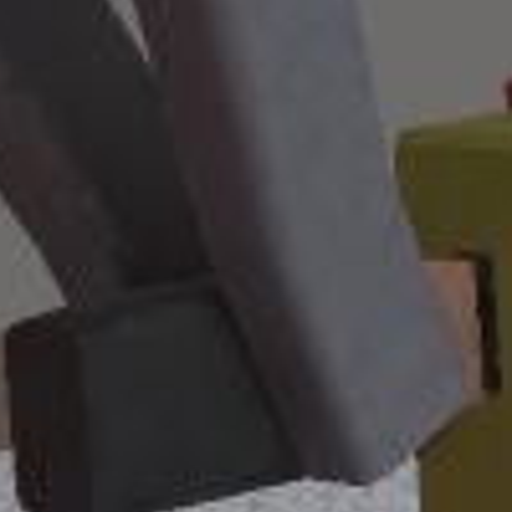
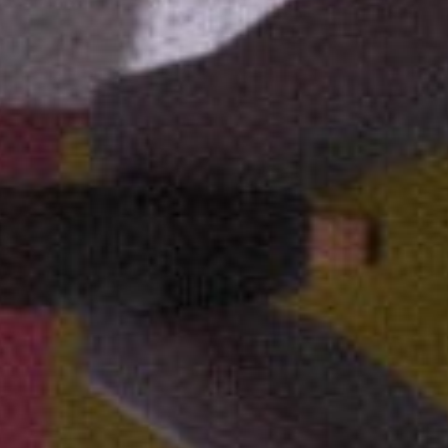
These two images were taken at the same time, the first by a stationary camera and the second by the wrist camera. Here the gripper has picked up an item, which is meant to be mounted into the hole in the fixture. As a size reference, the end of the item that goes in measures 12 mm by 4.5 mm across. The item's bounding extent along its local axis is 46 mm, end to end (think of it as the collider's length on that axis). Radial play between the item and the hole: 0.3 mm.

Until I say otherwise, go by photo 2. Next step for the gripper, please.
It's lined up and straight, so guide it straight in.
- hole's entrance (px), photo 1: (476, 325)
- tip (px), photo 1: (461, 331)
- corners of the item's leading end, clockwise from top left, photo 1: (437, 259), (475, 261), (485, 403), (447, 399)
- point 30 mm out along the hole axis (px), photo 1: (213, 384)
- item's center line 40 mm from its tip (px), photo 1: (103, 411)
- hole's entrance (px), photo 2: (326, 235)
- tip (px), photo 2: (314, 235)
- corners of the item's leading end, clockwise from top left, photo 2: (266, 207), (367, 216), (365, 263), (264, 253)
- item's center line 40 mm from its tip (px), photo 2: (25, 242)
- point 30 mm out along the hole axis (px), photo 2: (124, 240)
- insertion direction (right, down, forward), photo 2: [0.65, 0.04, 0.76]
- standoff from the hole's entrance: 1.8 mm
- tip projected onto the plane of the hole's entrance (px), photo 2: (325, 234)
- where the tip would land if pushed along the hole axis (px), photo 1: (476, 327)
